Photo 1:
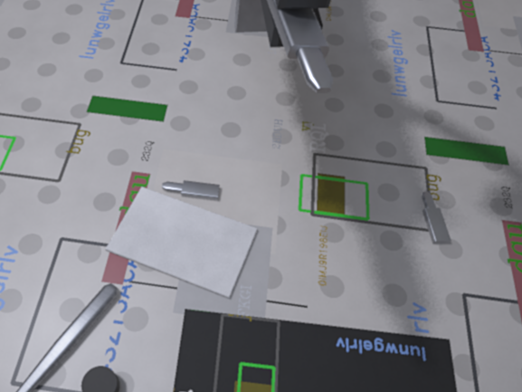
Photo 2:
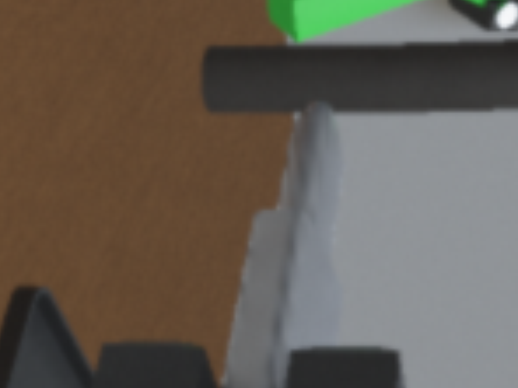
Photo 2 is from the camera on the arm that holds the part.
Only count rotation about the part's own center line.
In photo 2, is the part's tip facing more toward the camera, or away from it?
Away
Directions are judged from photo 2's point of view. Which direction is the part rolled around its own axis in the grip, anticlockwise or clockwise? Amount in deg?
9° anticlockwise
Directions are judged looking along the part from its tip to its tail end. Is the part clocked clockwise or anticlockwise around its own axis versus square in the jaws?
Clockwise
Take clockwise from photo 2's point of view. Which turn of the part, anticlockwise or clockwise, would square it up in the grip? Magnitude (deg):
9° clockwise
